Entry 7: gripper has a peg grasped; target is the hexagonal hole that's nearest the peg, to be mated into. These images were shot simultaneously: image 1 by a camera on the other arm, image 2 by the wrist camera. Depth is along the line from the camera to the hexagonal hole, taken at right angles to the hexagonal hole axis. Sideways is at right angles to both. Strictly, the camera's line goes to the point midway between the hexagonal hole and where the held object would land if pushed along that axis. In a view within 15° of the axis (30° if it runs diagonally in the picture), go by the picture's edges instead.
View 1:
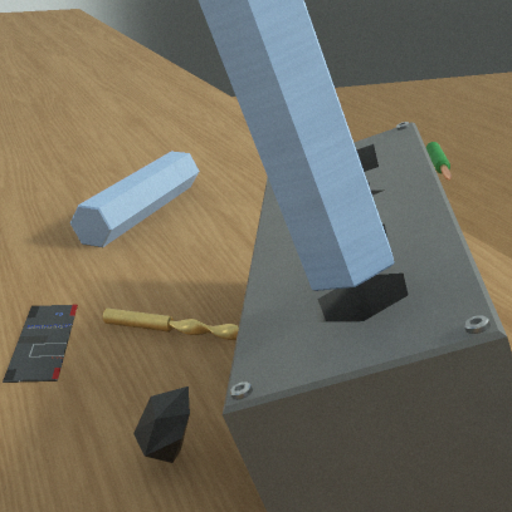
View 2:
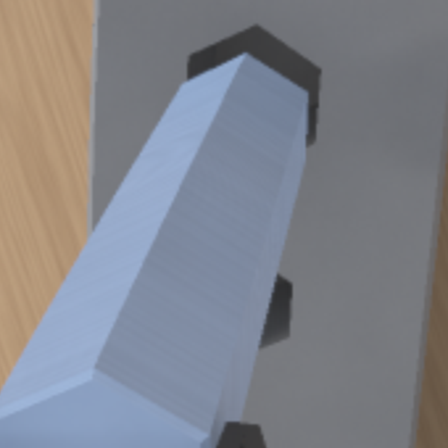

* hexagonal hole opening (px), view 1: (360, 297)
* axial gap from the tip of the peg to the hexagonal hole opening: 8 mm
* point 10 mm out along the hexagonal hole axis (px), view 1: (350, 266)
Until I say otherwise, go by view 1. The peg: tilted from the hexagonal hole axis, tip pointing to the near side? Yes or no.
yes
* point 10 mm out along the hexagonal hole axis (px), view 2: (244, 113)
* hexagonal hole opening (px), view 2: (251, 99)
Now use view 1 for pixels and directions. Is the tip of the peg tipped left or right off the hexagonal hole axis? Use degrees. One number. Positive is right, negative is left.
1
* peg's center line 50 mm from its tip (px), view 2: (200, 227)
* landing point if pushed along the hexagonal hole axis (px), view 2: (250, 110)
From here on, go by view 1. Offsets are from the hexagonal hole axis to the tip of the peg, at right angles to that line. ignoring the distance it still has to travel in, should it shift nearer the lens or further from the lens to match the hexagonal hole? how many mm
nearer the lens, 2 mm
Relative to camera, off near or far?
Far
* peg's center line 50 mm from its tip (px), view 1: (290, 103)
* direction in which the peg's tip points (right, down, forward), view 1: [0.38, 0.86, 0.33]
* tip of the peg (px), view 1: (352, 270)
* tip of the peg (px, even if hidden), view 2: (244, 121)
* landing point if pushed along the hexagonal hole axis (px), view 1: (360, 293)
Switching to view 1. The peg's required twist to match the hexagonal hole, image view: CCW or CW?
CW
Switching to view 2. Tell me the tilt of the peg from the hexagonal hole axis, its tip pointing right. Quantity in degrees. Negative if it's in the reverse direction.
-2
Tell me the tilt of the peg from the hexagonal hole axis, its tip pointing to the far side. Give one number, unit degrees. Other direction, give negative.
-2
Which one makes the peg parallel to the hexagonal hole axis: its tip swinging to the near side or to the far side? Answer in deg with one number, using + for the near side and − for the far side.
-2
